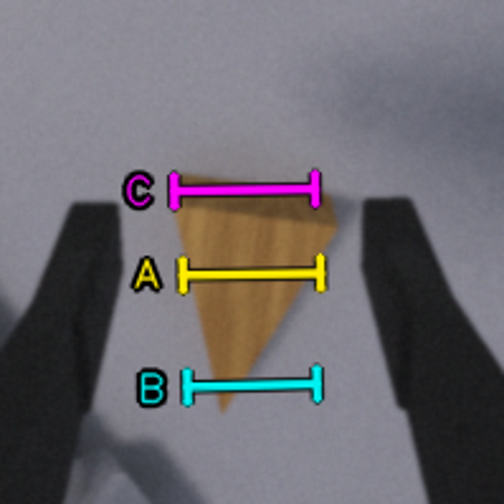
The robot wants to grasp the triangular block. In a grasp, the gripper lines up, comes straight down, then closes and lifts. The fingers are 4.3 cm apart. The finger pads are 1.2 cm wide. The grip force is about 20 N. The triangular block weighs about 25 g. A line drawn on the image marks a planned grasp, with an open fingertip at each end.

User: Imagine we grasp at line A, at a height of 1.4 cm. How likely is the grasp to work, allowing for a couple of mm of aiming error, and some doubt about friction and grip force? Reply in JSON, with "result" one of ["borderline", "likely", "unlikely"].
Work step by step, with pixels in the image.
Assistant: Open fingertips: [183, 275] and [320, 273]
Way in: clear.
The fingers overlap it by 1.0 cm from their tips.
Width at the pads: 3.6 cm
Once gripped, the pads press on it about 20° from head-on.
Weight: about 25 g
Center of mass: [243, 267], 0.2 cm horizontally from the middle of where it's gripped
The pads can hold that.
Answer: {"result": "likely"}
